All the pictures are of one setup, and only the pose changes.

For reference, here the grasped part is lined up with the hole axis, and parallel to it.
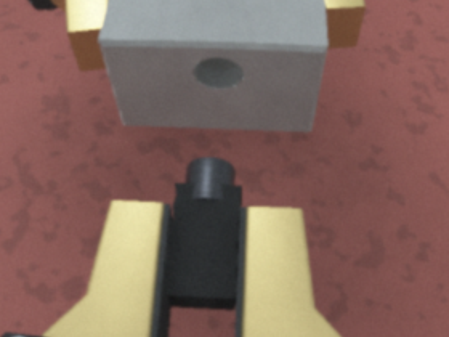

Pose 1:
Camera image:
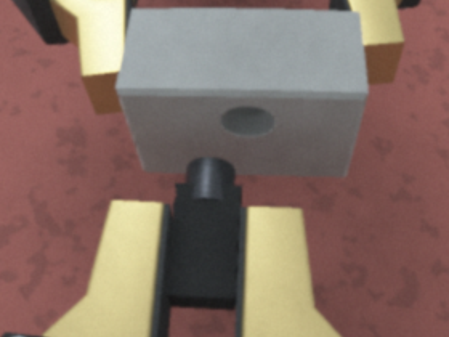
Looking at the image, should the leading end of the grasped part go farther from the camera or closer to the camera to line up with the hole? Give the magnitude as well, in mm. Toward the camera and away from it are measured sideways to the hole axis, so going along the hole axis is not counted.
3.4 mm closer
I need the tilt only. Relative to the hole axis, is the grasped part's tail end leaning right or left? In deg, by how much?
0 deg
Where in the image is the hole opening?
(247, 122)
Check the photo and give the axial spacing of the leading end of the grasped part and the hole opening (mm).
8.6

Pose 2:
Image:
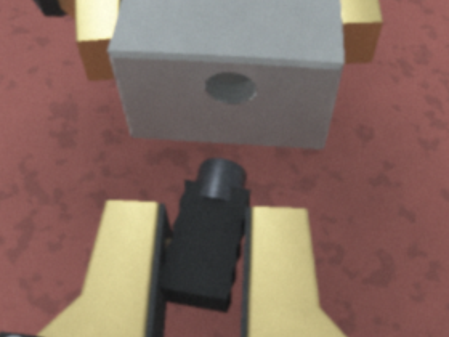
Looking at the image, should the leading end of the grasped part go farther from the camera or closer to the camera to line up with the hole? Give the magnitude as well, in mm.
1.6 mm closer
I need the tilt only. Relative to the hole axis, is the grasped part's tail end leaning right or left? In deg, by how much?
6 deg left
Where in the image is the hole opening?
(230, 88)
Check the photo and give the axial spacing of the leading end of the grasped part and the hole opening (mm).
18.1

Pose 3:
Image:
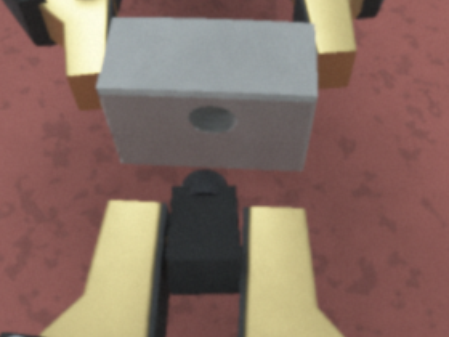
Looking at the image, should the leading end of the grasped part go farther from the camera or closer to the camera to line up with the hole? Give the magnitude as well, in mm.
3.6 mm farther
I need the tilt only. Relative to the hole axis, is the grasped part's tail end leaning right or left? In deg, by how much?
2 deg right
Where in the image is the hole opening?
(212, 120)
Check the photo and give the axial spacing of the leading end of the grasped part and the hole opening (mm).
18.3

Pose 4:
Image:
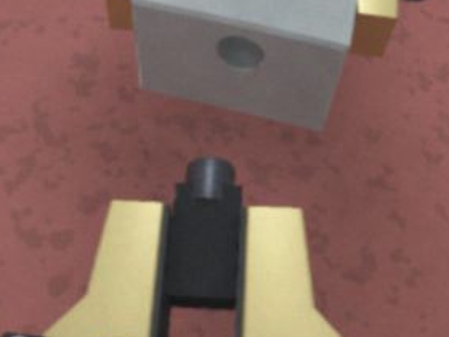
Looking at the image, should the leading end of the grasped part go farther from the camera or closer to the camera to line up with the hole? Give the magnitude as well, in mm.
1.3 mm closer
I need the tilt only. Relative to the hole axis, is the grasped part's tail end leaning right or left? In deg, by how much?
11 deg right
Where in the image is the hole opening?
(239, 53)
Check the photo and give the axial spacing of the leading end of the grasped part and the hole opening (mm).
27.6

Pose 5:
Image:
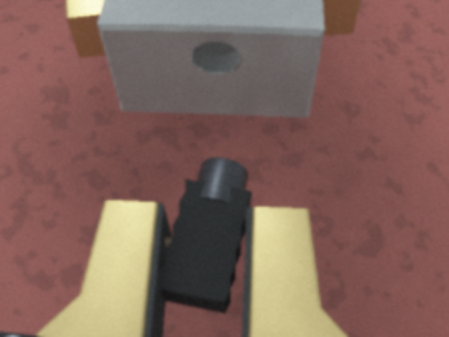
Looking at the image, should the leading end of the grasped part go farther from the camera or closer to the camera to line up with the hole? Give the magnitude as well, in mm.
0.7 mm closer
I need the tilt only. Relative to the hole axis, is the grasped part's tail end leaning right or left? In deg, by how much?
9 deg left
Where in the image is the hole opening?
(216, 58)
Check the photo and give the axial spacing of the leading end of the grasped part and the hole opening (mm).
26.0

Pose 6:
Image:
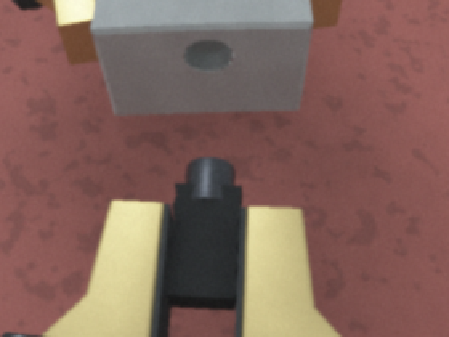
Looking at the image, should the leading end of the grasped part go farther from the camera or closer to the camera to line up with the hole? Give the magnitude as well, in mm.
0.4 mm farther
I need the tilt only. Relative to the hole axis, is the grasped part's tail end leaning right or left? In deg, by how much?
5 deg left
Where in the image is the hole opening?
(208, 56)
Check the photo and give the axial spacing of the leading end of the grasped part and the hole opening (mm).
27.9

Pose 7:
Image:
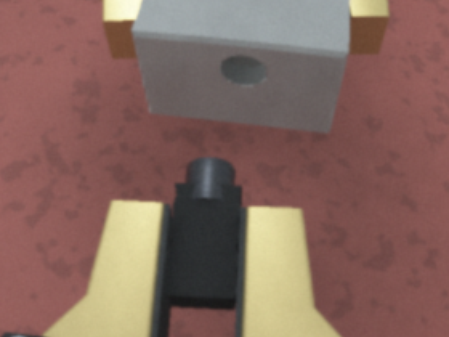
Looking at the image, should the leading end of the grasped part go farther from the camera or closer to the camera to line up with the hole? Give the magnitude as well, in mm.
4.4 mm farther
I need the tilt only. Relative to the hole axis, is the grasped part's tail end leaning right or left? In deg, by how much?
5 deg right
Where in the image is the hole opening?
(243, 71)
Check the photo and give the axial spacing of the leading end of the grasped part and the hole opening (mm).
27.3
